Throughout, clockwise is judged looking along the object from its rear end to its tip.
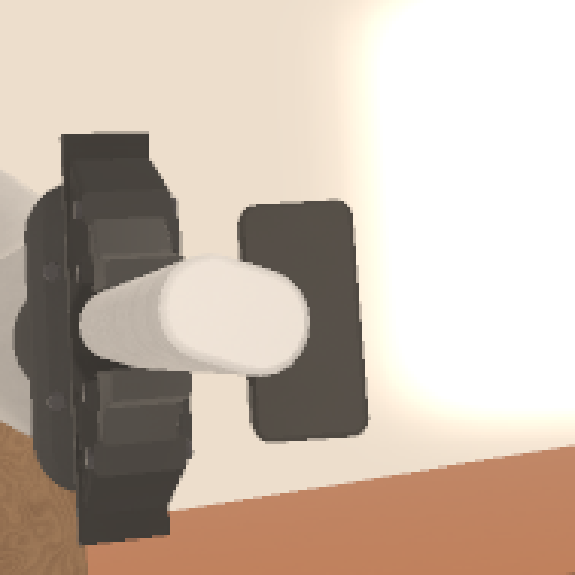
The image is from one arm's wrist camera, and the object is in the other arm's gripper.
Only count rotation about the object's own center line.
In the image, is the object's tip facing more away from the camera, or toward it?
toward

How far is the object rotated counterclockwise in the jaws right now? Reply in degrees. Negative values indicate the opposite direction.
20.8

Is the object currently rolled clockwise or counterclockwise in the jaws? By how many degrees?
counterclockwise, 20.8°
